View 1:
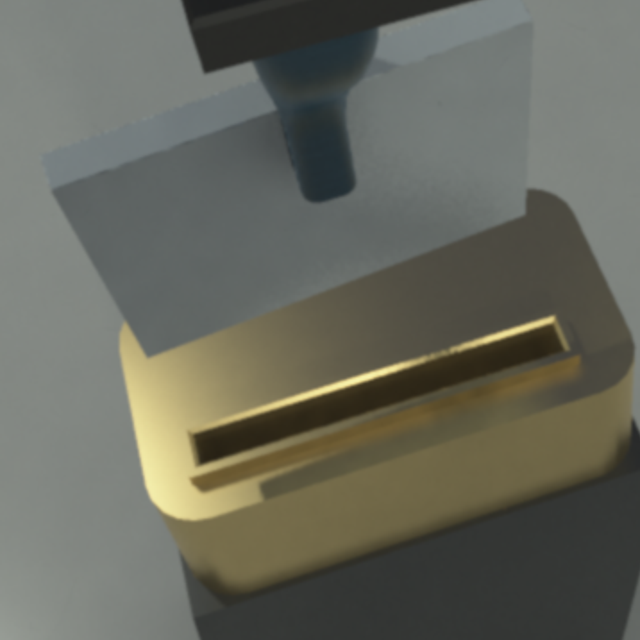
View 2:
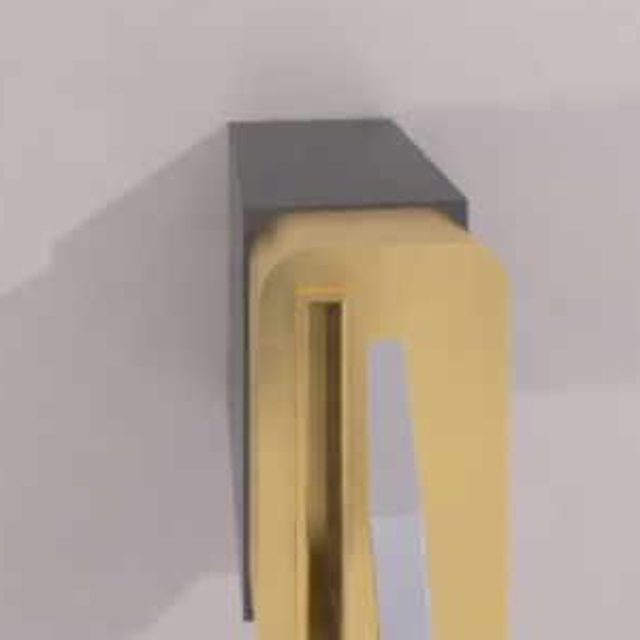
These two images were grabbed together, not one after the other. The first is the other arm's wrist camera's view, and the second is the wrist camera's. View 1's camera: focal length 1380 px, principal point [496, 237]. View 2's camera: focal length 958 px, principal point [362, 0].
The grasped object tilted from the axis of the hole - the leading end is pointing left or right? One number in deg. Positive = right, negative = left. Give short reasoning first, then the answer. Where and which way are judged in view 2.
Leading end at [400, 538]
20 mm back along its center line: [405, 614]
If it were straight, that would be at [429, 613]
The difference has a component of 23.1 px left
At about 6.92 px/mm, that's 23.1 / 6.92 = 3.3 mm
Its tail end leans asin(3.3 / 20) = 9° that way, so its leading end points right
=> 9

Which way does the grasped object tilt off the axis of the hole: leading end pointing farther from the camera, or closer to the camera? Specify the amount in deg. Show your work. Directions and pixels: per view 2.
If it were straight, the grasped object would be seen about 32° from end-on
It's seen about 29° from end-on
Its tail end leans 32 - 29 = 3° closer to the camera, so its leading end points farther from the camera
=> 3° farther

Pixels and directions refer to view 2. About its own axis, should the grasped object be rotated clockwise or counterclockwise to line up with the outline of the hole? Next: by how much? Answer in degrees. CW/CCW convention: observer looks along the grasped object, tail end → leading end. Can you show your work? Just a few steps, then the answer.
Across its leading end, its midline runs from [382, 539] to [417, 536]
Matched to the hole, that would run from [382, 538] to [417, 538]
So it's rolled about 5° counterclockwise
=> 5° clockwise

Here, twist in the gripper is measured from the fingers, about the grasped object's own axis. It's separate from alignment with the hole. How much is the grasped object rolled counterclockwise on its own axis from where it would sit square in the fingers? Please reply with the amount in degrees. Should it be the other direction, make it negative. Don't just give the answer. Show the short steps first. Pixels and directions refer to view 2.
Across its leading end, its midline runs from [382, 539] to [417, 536]
Square in the fingers, that would run from [382, 538] to [417, 538]
So it's rolled about 5° counterclockwise
=> 5
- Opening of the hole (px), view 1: [380, 389]
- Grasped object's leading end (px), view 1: [335, 270]
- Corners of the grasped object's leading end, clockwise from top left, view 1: [137, 328], [511, 187], [525, 215], [147, 359]
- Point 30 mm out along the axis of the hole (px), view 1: [358, 293]
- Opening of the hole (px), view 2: [325, 480]
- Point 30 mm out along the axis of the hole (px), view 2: [351, 571]
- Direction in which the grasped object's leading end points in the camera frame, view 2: [0.00, 0.00, 1.00]
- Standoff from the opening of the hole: 25.7 mm
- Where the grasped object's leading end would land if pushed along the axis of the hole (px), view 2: [371, 464]
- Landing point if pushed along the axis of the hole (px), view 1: [356, 353]

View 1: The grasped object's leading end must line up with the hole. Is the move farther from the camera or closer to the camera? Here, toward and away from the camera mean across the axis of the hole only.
Closer

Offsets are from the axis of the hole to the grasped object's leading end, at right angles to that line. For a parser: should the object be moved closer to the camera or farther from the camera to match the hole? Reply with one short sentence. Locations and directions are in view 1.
It should be moved closer to the camera.
